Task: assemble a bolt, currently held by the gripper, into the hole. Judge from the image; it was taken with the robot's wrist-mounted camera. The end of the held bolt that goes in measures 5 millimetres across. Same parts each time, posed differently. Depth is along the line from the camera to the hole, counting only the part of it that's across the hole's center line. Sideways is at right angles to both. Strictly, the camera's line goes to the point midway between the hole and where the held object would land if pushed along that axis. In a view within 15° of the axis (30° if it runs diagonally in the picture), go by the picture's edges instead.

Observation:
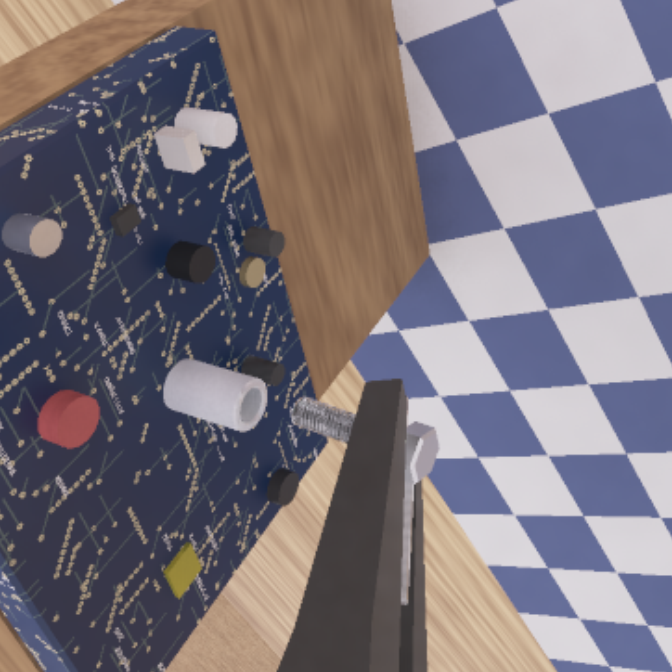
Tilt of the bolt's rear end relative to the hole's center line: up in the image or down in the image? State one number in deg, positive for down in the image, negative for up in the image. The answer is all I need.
3

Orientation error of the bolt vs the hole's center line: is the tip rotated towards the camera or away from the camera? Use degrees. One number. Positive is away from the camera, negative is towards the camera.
2

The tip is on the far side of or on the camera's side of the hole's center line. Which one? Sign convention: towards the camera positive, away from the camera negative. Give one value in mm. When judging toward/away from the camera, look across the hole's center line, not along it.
1.9
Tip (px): [299, 410]
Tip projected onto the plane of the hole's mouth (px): [249, 395]
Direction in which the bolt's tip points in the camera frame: [-0.89, -0.19, 0.42]

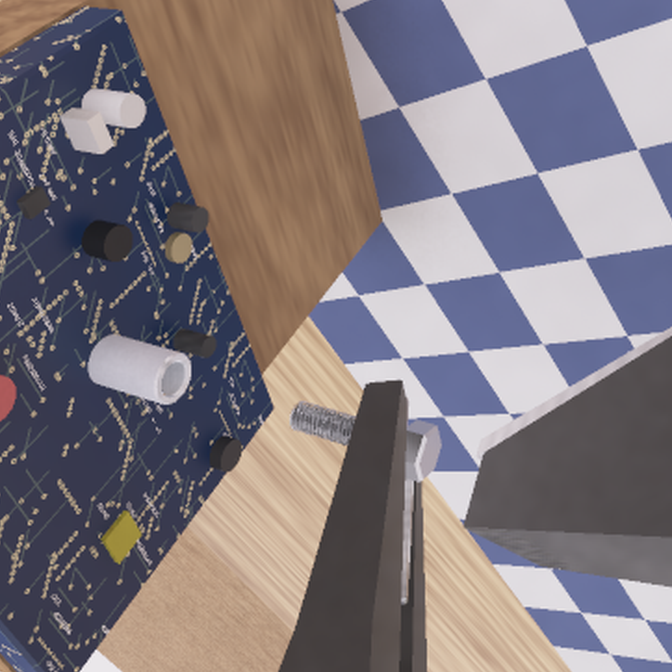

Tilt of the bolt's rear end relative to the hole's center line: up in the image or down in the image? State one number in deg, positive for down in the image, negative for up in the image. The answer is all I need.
0

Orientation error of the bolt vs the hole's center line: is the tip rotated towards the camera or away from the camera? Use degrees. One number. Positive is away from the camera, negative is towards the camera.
0

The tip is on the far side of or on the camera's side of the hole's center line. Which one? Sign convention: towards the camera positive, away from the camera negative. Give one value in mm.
0.0
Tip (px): [297, 415]
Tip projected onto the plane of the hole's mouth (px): [174, 379]
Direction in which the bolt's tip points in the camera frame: [-0.91, -0.16, 0.37]

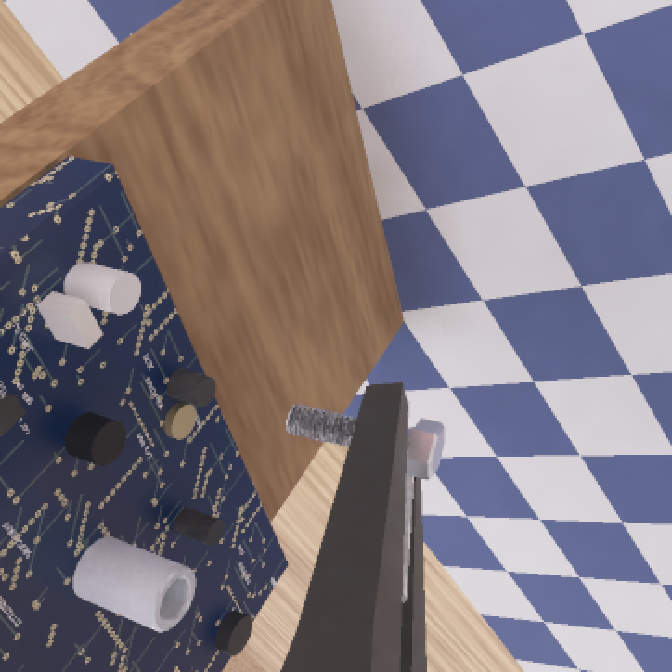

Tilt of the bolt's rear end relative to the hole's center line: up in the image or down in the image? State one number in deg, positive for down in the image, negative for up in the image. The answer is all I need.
-5

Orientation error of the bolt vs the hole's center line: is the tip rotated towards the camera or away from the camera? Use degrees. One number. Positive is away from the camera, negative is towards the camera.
-10

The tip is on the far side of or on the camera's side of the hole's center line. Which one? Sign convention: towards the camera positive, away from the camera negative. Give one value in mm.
-2.9
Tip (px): [292, 418]
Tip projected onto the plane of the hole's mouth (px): [265, 410]
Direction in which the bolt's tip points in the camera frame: [-0.97, -0.16, 0.19]

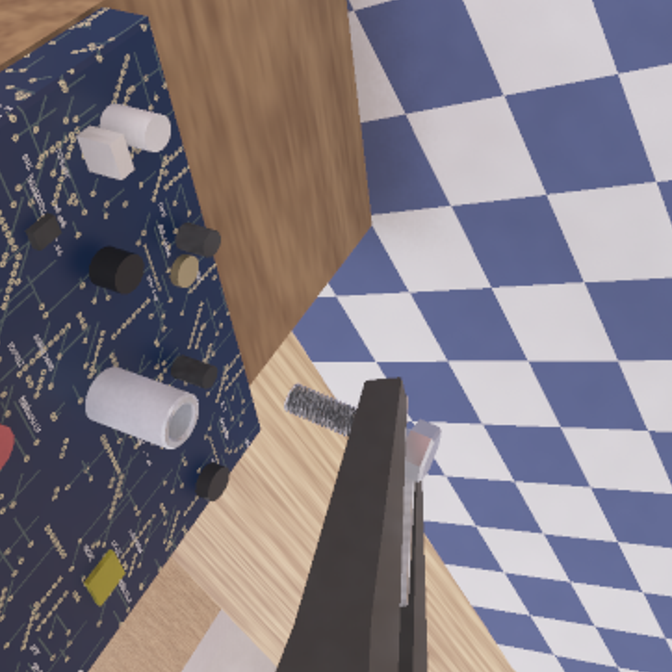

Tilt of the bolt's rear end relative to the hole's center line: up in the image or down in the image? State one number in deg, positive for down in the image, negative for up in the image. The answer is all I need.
3

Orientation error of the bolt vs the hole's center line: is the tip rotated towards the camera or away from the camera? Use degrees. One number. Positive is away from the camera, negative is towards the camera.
-8

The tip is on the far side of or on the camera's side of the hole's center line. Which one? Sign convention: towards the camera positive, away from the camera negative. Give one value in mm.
-0.6
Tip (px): [291, 396]
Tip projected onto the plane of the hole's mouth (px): [207, 367]
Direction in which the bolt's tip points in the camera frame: [-0.93, -0.33, 0.18]

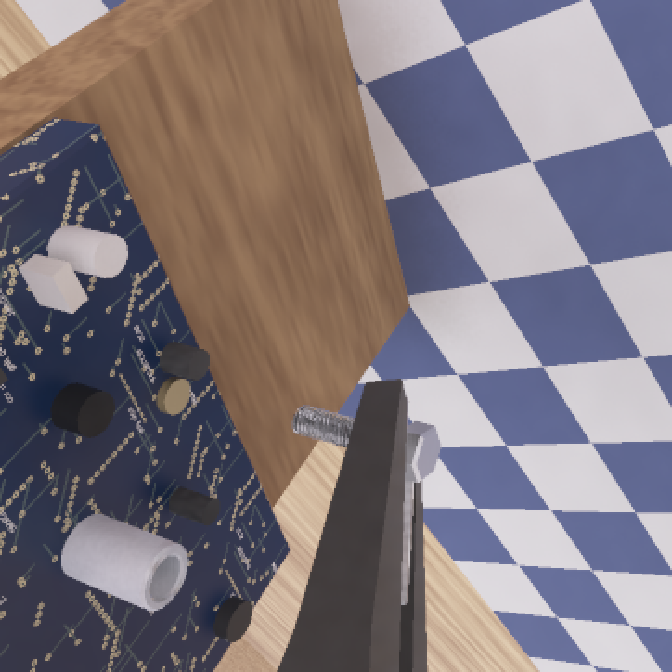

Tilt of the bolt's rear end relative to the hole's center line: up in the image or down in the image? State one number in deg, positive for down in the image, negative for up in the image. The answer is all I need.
0

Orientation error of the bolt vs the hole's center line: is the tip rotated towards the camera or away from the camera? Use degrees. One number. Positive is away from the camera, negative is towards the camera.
3

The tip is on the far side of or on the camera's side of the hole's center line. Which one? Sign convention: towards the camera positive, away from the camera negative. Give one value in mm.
-14.6
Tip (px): [300, 419]
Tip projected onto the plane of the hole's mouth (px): [289, 415]
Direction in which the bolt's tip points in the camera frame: [-0.89, -0.12, 0.43]
